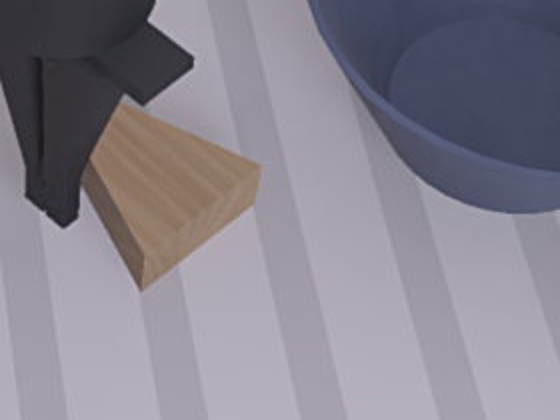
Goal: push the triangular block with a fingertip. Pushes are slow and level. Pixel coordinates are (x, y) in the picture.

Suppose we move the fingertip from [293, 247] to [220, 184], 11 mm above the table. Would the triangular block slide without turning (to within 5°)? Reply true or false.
false
